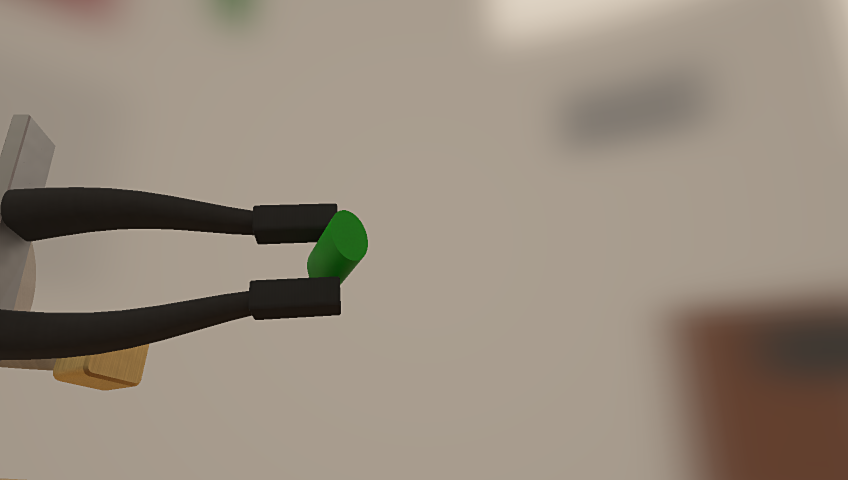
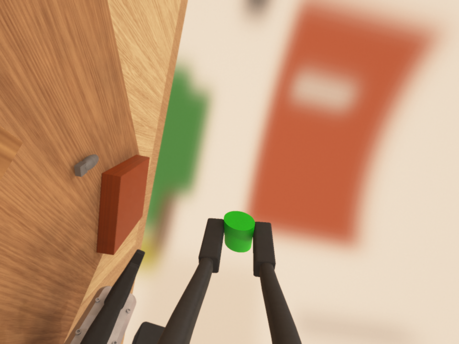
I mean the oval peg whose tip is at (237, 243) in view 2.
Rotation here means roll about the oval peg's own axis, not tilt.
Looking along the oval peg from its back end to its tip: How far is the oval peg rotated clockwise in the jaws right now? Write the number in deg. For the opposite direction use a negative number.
12
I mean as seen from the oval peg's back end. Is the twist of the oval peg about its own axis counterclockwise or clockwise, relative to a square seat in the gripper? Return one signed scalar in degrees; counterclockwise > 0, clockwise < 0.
-12
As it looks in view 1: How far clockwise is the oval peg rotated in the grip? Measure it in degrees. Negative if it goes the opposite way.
-12
